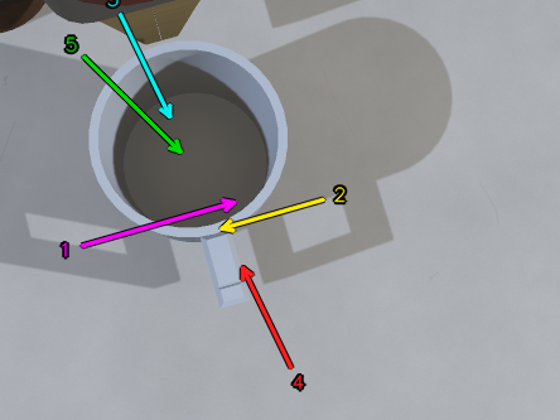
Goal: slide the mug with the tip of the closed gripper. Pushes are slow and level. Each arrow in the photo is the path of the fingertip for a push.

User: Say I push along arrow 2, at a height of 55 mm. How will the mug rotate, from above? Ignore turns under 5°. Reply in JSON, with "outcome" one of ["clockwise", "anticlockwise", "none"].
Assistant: {"outcome": "clockwise"}
